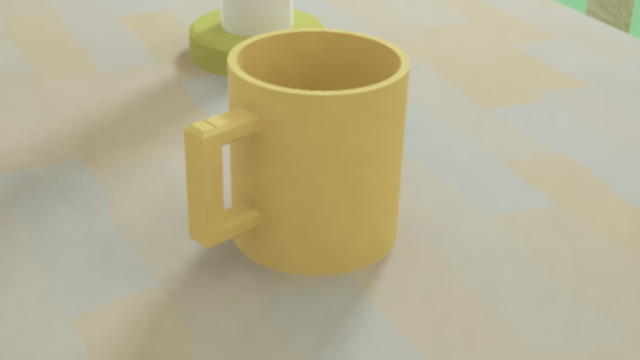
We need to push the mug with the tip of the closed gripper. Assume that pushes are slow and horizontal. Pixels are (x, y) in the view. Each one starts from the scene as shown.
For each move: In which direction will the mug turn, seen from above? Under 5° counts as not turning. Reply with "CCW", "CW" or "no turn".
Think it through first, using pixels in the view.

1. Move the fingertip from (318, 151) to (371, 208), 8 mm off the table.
Center of mass: (306, 164)
Looking along the push, its line passes 32 mm left of the center of mass.
Pushing on the left turns it clockwise.
Answer: CW

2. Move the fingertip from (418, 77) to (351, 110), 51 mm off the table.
Center of mass: (306, 164)
The line of the push goes through the center of mass.
That leaves almost no lever to turn it.
Answer: no turn

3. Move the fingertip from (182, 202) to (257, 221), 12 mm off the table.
Center of mass: (306, 164)
Looking along the push, its line passes 17 mm right of the center of mass.
Pushing on the right turns it counterclockwise.
Answer: CCW

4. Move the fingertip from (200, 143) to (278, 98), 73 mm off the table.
Center of mass: (306, 164)
Looking along the push, its line passes 1 mm left of the center of mass.
That leaves almost no lever to turn it.
Answer: no turn
